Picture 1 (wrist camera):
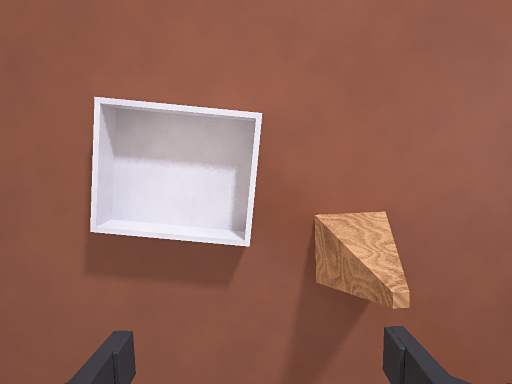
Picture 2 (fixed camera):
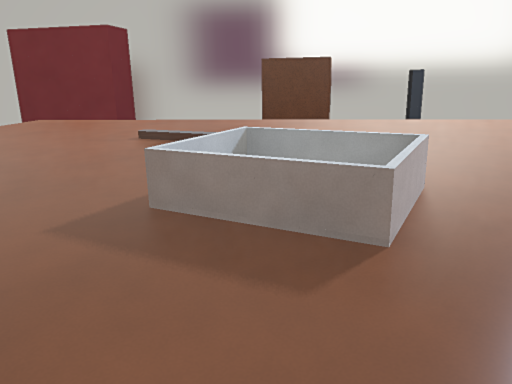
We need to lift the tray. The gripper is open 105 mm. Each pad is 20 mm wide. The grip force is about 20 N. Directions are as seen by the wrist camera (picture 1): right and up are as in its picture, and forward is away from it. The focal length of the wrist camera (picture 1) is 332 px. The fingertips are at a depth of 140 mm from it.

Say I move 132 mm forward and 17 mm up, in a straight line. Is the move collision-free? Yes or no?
No
